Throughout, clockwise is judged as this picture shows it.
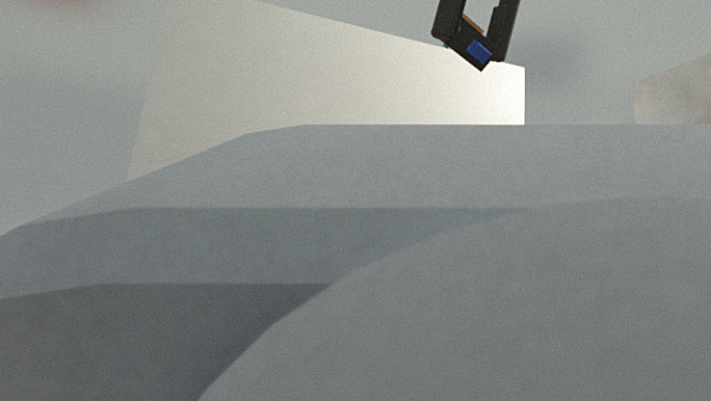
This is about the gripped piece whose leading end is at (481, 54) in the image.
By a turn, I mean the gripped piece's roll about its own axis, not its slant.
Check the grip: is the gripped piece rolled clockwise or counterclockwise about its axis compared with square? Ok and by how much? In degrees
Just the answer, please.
13.7° clockwise
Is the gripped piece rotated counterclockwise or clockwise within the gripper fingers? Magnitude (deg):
13.7° clockwise
